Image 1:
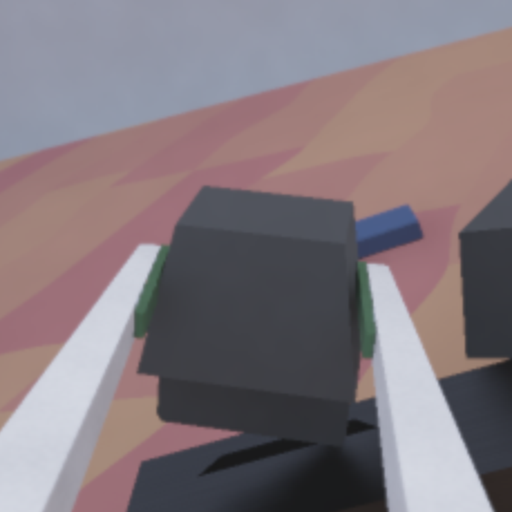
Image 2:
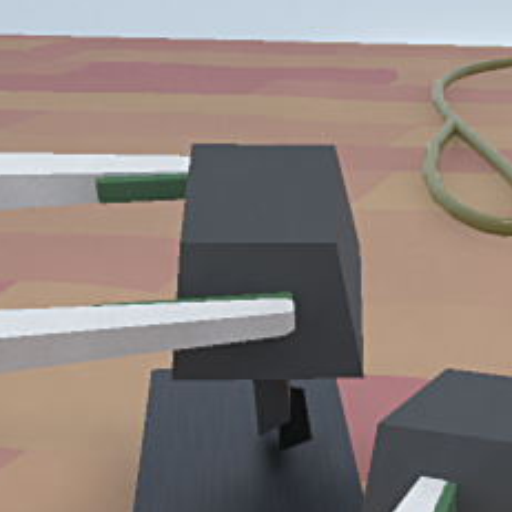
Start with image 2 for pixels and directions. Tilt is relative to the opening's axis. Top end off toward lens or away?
toward
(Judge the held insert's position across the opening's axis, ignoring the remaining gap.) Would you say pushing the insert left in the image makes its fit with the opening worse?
Yes
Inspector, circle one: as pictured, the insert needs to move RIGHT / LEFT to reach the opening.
Right
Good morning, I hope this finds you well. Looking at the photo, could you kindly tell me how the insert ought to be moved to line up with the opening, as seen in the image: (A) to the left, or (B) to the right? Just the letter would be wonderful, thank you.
B
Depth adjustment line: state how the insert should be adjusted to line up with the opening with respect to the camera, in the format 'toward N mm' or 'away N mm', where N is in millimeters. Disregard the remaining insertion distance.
toward 4.2 mm
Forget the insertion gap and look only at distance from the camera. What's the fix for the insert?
Move it toward the camera.
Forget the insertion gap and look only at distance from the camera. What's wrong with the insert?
Too far from the camera.
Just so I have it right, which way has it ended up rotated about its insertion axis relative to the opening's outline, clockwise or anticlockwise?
Clockwise
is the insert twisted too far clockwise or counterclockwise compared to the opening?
clockwise
